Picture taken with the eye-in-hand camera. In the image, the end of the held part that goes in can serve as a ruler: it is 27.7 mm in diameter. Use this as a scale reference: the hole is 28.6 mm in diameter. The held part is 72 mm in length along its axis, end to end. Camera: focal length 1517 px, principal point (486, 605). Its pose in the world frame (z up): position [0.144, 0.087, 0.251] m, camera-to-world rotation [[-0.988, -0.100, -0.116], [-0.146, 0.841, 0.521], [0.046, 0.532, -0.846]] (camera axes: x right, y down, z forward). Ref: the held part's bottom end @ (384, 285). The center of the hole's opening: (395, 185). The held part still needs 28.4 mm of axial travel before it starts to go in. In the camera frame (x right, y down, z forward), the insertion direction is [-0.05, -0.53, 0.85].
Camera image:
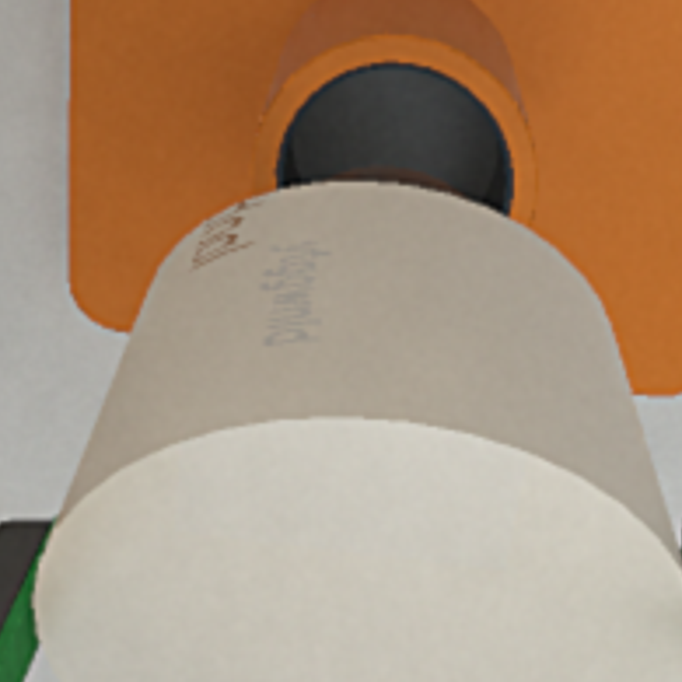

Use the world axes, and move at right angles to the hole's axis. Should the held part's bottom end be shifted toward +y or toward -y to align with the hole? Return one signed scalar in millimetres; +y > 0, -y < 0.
-3
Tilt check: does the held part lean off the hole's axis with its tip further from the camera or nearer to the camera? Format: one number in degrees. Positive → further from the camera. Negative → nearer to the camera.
0
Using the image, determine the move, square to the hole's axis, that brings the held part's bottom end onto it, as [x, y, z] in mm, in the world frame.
[-0.7, -3.0, 0.0]
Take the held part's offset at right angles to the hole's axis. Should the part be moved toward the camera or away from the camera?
toward the camera
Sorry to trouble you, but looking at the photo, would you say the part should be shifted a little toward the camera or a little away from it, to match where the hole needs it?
toward
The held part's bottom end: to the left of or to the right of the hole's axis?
left
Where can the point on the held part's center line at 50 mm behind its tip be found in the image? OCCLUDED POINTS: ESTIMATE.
(378, 493)
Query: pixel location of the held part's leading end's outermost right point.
(501, 289)
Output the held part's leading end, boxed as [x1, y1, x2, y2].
[267, 169, 501, 392]
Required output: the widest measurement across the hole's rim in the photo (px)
226 px
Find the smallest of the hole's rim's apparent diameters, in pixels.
220 px
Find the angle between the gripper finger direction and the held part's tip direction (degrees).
2 deg
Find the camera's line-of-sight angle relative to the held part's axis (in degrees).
20 deg
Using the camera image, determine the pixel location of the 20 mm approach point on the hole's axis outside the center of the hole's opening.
(394, 236)
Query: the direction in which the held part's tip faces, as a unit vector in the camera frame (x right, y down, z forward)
[-0.05, -0.53, 0.85]
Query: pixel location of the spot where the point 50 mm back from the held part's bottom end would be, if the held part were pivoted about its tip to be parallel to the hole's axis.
(378, 493)
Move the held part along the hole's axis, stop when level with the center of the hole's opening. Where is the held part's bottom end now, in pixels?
(387, 207)
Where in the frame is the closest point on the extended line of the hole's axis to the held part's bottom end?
(394, 260)
